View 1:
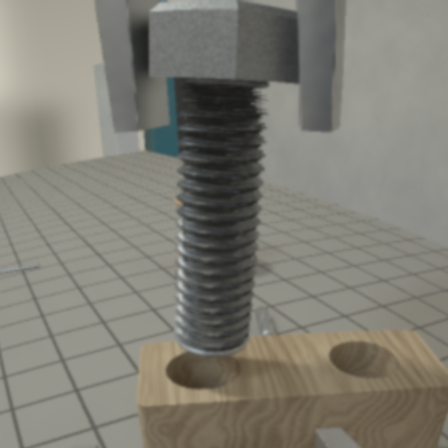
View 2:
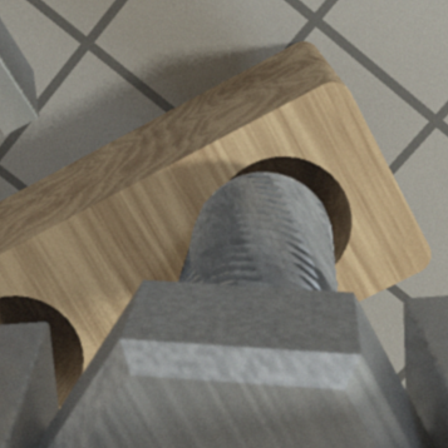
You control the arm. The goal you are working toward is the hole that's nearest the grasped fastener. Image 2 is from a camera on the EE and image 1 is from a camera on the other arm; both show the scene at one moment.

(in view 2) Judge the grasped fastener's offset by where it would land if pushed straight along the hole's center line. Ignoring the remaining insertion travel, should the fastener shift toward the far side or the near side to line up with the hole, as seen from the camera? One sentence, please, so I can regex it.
It should shift toward the far side.

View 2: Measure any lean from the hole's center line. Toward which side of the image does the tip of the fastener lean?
Right

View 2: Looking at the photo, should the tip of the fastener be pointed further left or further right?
It should be pointed further left.

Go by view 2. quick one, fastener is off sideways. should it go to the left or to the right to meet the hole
to the right
